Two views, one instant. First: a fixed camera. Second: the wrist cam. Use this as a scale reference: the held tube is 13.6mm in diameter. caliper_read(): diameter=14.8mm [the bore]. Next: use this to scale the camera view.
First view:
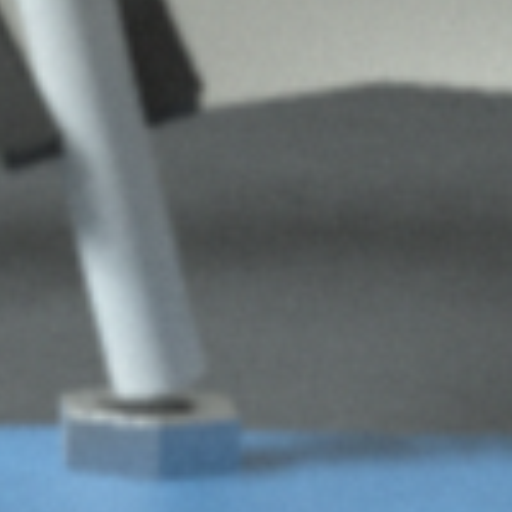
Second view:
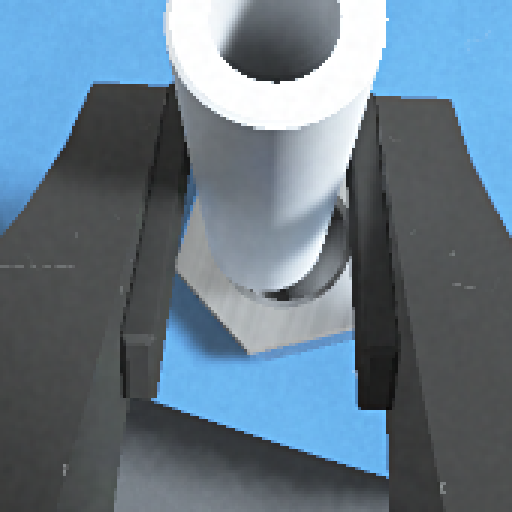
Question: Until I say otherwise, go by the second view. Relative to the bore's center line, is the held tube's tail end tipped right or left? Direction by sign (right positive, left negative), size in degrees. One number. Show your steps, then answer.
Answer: Tip at (265, 234)
50 mm back along its center line: (270, 128)
If it were straight, that would be at (99, 128)
The difference has a component of 162.8 px right
At about 11.69 px/mm, that's 162.8 / 11.69 = 13.9 mm
Its tail end leans asin(13.9 / 50) = 16° that way, so its tip points left
=> 16
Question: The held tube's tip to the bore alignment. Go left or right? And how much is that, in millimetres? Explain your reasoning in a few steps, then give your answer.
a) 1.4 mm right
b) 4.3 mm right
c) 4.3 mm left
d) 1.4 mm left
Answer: Tip at (265, 234), bore at (284, 238)
Gap along the axis ≈ 3.5 mm
Pushed straight in, it lands at (273, 238)
Its miss has a component of 11.2 px left
Scale that way ≈ 8.1 px/mm
Offset = 11.2 / 8.1 = 1.4 mm
=> a
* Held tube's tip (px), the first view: (160, 380)
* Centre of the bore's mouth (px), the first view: (150, 404)
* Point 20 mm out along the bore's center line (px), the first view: (154, 269)
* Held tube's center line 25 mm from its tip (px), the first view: (120, 220)
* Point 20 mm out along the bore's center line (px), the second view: (235, 206)
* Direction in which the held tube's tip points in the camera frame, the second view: [-0.02, 0.37, 0.93]
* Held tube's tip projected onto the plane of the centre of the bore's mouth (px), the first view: (159, 403)
